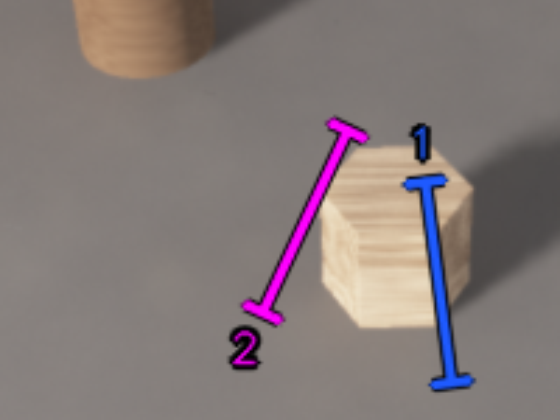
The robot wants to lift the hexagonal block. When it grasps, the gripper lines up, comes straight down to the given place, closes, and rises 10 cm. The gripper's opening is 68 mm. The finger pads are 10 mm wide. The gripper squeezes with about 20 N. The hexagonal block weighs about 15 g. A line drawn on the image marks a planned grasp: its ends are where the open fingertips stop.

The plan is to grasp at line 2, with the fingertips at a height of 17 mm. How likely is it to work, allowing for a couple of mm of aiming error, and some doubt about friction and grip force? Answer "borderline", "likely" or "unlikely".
unlikely
